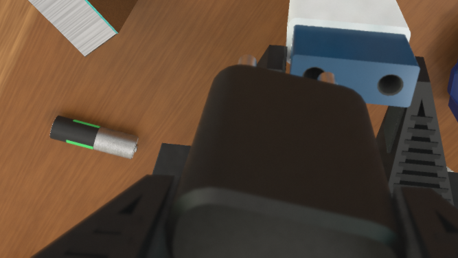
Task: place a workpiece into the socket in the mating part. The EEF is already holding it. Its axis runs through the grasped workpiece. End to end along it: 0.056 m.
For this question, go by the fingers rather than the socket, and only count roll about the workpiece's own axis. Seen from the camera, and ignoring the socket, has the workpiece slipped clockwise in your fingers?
Yes

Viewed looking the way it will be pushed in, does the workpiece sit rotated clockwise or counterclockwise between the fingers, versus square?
clockwise

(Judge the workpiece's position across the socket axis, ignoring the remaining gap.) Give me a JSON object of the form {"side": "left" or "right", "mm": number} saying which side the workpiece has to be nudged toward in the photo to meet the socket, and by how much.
{"side": "right", "mm": 15.4}

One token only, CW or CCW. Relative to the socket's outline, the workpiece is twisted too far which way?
CW

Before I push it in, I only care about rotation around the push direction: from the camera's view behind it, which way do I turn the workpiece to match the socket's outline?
Counterclockwise

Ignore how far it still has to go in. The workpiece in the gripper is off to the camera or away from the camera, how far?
To the camera, 9.2 mm.

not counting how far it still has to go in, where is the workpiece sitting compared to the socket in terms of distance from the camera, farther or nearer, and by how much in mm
nearer, 9.2 mm

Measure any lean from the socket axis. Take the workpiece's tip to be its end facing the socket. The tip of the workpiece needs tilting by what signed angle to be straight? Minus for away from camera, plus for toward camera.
+4°

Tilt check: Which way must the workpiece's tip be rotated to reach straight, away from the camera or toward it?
The tip must be rotated 4° toward the camera.
